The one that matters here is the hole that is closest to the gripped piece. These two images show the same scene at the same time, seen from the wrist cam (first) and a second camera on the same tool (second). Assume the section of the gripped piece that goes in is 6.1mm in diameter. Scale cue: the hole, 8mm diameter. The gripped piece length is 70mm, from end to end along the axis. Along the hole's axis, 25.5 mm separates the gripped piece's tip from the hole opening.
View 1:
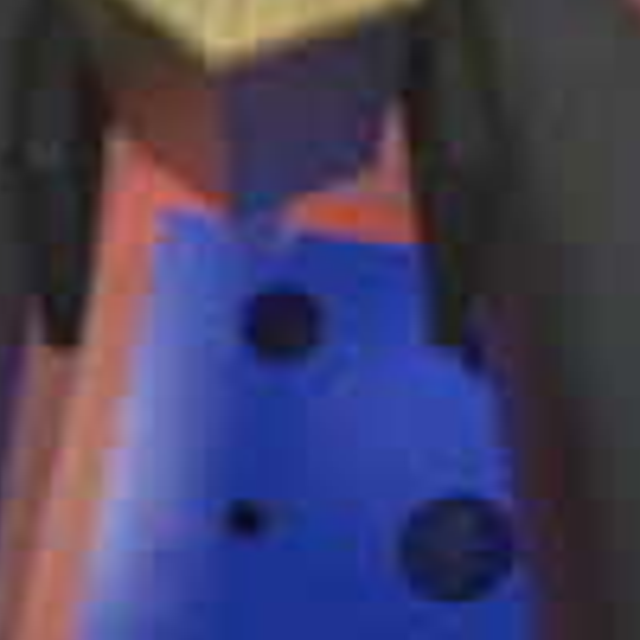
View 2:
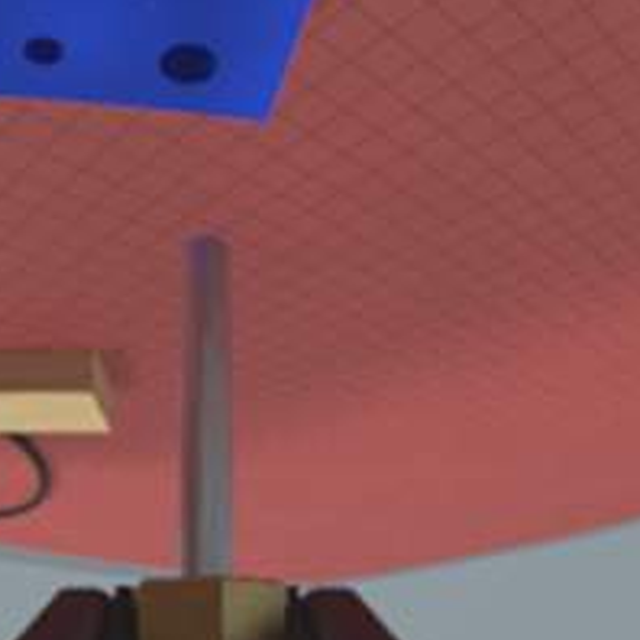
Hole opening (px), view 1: [281, 325]
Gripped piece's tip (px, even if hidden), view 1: [256, 227]
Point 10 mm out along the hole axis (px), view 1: [283, 313]
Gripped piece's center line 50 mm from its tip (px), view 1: [256, 33]
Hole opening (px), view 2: [188, 65]
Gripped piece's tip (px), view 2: [206, 244]
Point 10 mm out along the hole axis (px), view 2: [187, 119]
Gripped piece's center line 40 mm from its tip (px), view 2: [206, 575]
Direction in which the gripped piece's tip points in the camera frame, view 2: [0.00, -0.93, 0.38]
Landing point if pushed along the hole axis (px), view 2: [206, 92]
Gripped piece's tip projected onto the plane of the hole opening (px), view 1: [255, 271]
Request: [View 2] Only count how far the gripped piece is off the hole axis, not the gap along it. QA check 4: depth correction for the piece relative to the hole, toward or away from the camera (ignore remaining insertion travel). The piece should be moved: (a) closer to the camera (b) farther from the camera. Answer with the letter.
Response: a
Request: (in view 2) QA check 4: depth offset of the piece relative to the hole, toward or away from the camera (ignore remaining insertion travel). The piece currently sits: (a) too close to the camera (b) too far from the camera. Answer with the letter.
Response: b
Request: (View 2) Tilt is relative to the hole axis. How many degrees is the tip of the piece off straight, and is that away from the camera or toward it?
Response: 2°, toward the camera
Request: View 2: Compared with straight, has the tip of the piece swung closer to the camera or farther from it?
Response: closer
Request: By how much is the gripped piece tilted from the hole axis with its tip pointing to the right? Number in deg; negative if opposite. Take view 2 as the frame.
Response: 0
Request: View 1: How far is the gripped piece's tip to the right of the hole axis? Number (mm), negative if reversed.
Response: -2.4
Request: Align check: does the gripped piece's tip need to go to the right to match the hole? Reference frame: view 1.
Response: Yes
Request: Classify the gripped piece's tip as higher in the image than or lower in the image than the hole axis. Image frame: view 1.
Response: Higher
